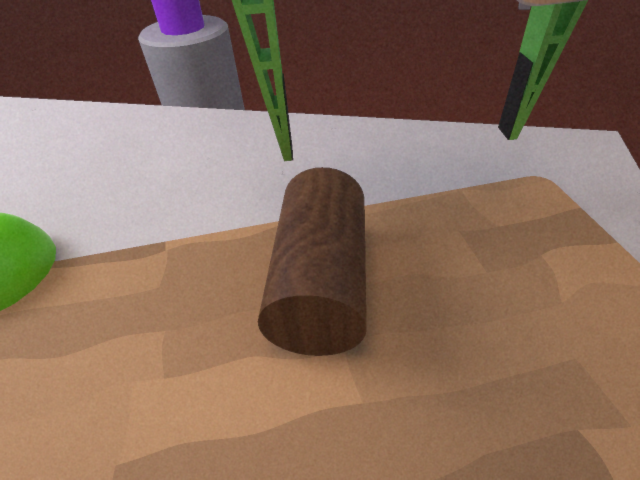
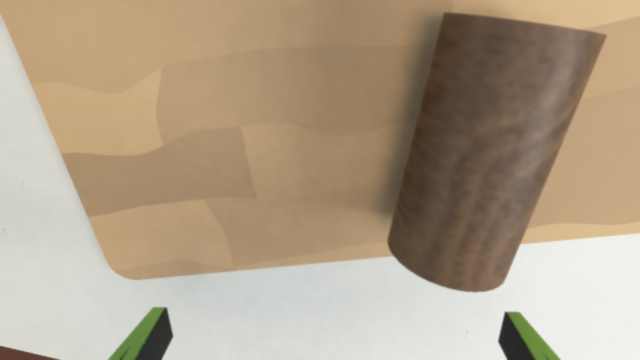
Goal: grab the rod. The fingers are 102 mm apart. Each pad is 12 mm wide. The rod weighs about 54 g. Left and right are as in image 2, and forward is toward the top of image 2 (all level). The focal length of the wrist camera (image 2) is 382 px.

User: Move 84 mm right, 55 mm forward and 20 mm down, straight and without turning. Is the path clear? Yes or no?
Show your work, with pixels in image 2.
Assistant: Path of the gripper's tip: (333, 324) to (622, 136)
Height above the table: 40 mm to 20 mm
After 89 mm, a finger hits the rod at (407, 180).
Answer: No

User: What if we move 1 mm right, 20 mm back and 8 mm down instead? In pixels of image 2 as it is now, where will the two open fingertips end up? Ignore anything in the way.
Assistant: (190, 349) and (483, 354)

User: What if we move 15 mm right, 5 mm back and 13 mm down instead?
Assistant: (229, 306) and (525, 310)
